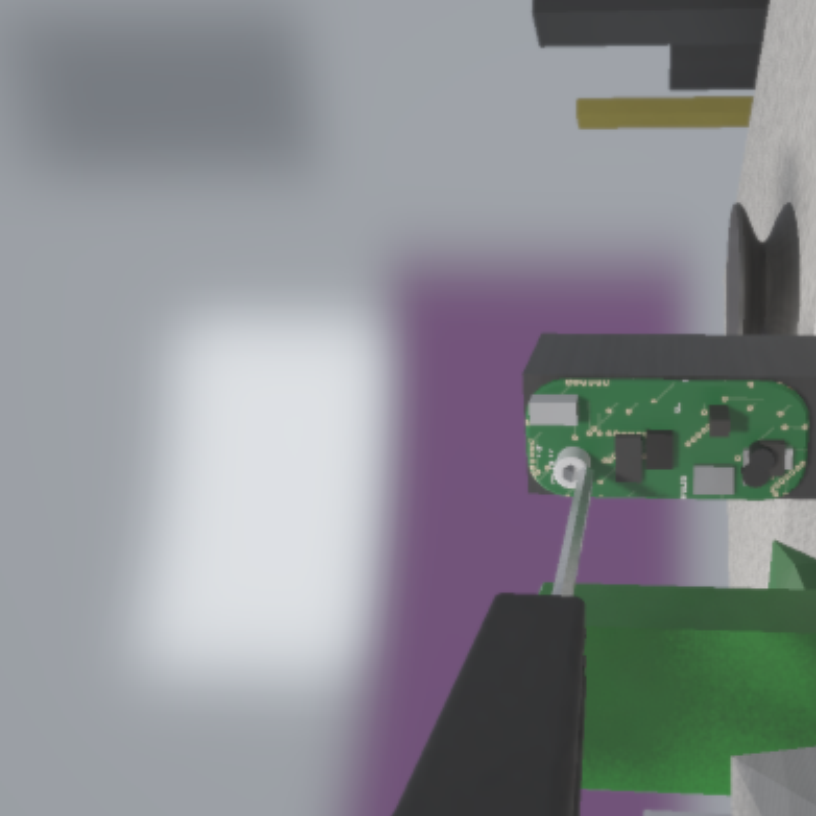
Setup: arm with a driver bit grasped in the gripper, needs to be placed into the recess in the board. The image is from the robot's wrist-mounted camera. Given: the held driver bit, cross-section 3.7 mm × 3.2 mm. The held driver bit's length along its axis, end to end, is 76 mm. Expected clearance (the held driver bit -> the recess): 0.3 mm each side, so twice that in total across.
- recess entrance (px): [571, 473]
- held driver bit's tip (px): [586, 473]
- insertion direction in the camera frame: [0.07, -0.31, 0.95]
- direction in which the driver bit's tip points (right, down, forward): [0.07, -0.31, 0.95]
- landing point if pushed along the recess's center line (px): [586, 472]
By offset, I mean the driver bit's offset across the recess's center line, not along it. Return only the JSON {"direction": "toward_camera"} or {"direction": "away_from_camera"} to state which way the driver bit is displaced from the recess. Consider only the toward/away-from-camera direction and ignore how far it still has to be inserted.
{"direction": "toward_camera"}
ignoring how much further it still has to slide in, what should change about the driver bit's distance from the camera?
make it farther
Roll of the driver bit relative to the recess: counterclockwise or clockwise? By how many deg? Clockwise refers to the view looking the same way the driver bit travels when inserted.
Can't tell exactly from this view: probably between 19 degrees clockwise and 13 degrees counterclockwise. I'd look again from closer, or from another side.
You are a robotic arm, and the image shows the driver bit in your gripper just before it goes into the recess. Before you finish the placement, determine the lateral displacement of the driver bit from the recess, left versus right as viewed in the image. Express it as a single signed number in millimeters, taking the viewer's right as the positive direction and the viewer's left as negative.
+3.3 mm
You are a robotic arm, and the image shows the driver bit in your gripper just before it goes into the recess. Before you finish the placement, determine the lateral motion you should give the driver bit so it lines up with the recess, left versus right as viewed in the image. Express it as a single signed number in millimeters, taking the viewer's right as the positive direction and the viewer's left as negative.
-3.3 mm
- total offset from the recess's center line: 3.4 mm
